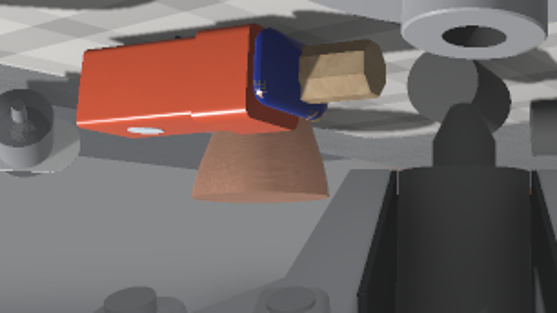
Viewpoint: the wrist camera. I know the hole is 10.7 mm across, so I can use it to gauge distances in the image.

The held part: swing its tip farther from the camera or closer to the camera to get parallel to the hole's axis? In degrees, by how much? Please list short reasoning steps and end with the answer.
If it were straight, the held part would be seen about 76° from end-on
It's seen about 79° from end-on
Its back end leans 79 - 76 = 3° farther from the camera, so its tip points closer to the camera
Final answer: farther, 3°
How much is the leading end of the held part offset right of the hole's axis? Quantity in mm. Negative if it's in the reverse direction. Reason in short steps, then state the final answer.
Tip at (464,105), hole at (474,37)
Gap along the axis ≈ 11.3 mm
Pushed straight in, it lands at (465,39)
Its miss has a component of 8.3 px left
Scale that way ≈ 6.1 px/mm
Offset = 8.3 / 6.1 = 1.4 mm
Final answer: -1.4
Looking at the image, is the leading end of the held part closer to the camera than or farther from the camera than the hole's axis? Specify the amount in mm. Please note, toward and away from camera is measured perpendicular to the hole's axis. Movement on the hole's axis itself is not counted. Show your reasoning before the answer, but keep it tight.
Tip at (464,105), hole at (474,37)
Gap along the axis ≈ 11.3 mm
Pushed straight in, it lands at (465,39)
Its miss has a component of 2.2 px farther from the camera
Scale that way ≈ 2.04 px/mm
Offset = 2.2 / 2.04 = 1.1 mm
Final answer: farther, 1.1 mm
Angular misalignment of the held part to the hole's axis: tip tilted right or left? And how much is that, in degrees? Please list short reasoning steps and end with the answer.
Tip at (464,105)
30 mm back along its center line: (464,302)
If it were straight, that would be at (459,302)
The difference has a component of 5.1 px right
At about 6.72 px/mm, that's 5.1 / 6.72 = 0.8 mm
Its back end leans asin(0.8 / 30) = 2° that way, so its tip points left
Final answer: left, 2°
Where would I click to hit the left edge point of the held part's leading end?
(450,105)
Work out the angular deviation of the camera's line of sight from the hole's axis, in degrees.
70°
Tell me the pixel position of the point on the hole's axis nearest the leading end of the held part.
(472,104)
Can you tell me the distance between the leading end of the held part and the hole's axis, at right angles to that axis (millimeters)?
1.8 mm
